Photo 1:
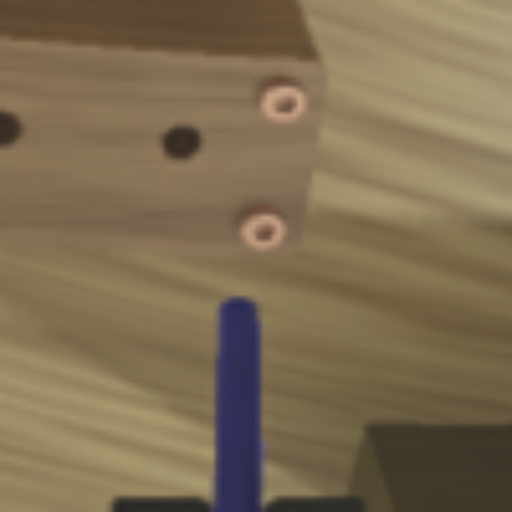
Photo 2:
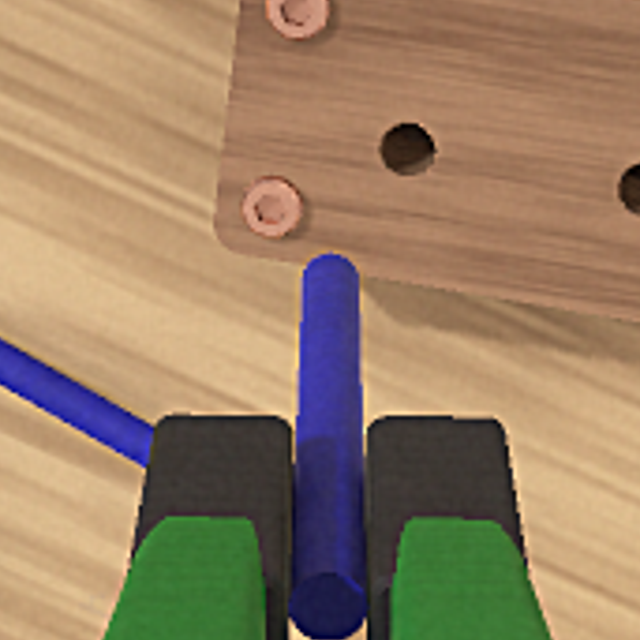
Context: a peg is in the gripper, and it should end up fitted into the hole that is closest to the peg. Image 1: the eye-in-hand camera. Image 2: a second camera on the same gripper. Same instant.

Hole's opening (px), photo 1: (181, 142)
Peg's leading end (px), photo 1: (238, 313)
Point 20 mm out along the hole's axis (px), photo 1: (197, 223)
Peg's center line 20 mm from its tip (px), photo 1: (238, 420)
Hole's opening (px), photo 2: (407, 150)
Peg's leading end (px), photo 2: (330, 280)
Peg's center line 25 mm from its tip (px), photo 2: (329, 408)
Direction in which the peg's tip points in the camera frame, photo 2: [0.01, -0.38, 0.93]
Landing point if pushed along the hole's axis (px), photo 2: (383, 149)
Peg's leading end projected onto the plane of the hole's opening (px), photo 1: (199, 141)
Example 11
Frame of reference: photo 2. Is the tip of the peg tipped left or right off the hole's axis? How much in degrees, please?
7° left
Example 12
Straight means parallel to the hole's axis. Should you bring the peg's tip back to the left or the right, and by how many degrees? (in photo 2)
The right, 7°
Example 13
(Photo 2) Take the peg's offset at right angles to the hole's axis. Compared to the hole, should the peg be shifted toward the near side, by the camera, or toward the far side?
Toward the near side, 0.8 mm.
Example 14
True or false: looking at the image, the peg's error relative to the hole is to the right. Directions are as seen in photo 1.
True
